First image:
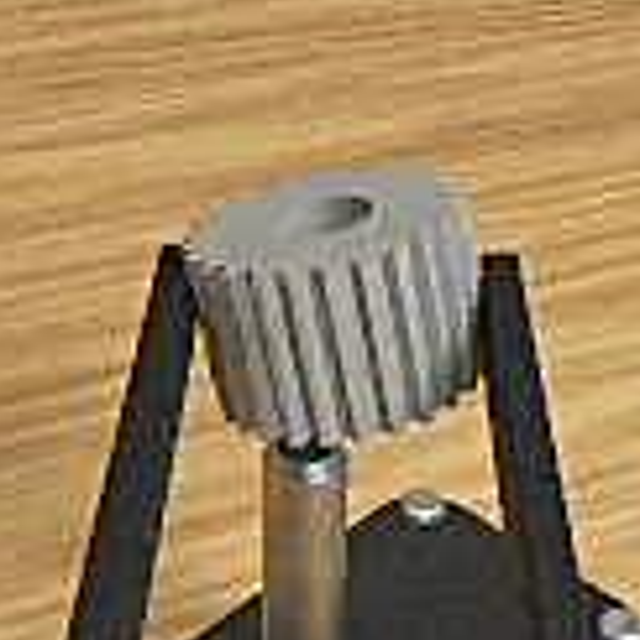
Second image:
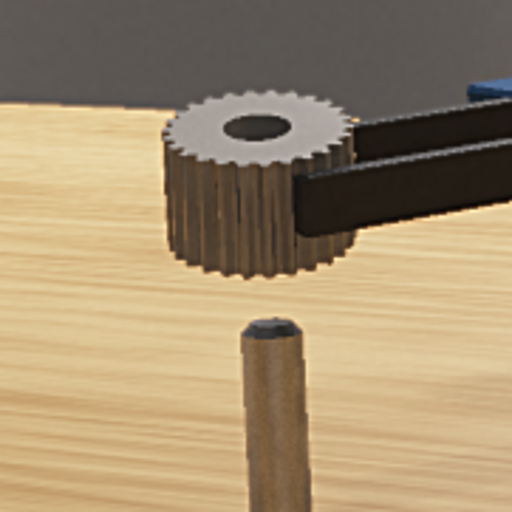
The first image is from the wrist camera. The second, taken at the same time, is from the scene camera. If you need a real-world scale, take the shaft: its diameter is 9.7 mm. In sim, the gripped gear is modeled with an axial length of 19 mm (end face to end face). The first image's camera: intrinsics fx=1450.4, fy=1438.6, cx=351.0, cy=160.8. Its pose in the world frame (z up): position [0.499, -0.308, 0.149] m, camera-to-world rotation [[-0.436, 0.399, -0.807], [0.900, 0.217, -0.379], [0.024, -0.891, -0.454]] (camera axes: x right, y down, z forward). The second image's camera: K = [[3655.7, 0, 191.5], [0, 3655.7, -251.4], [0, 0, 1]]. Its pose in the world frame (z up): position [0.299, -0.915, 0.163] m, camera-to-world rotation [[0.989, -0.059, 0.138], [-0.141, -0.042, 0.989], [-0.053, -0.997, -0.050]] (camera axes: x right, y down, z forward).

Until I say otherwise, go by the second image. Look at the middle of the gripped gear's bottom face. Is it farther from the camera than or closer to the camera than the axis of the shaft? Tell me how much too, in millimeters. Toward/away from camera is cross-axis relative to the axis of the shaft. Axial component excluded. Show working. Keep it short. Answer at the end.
The second image: leading end at x=262, y=238, shaft at x=271, y=321
The first image: leading end at x=354, y=374, shaft at x=305, y=445
Let g be the gap along the axis, d the offset away from the second image's camera, and s the offset to the right in the second image
s ≈ -0.7 mm
In the second image it looks 12.7 mm out along the axis: 0.98 g + 0.21 d = 12.7
In the first image it looks 5.1 mm across the axis (right is positive): 0.81 d - 0.58 s = 5.1
Solving: g = 11.7 mm, d = 5.8 mm
Answer: Farther, 5.8 mm

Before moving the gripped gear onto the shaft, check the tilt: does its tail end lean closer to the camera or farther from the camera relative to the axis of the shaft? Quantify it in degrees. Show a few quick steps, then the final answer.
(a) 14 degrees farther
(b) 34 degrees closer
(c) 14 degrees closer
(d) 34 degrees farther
If it were straight, the gripped gear would be seen about 79° from end-on
It's seen about 65° from end-on
Its tail end leans 79 - 65 = 14° closer to the camera, so its leading end points farther from the camera
Answer: c
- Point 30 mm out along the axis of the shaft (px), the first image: x=308, y=212
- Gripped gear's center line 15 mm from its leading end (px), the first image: x=328, y=246
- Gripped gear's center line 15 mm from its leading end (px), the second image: x=258, y=149
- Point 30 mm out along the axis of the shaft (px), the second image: x=260, y=127
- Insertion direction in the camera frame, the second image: [0.05, 1.00, 0.05]
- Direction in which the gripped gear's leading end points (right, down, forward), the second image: [0.05, 0.96, 0.29]
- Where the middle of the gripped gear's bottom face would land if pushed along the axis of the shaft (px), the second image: x=266, y=314
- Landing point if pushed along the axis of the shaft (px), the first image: x=351, y=461
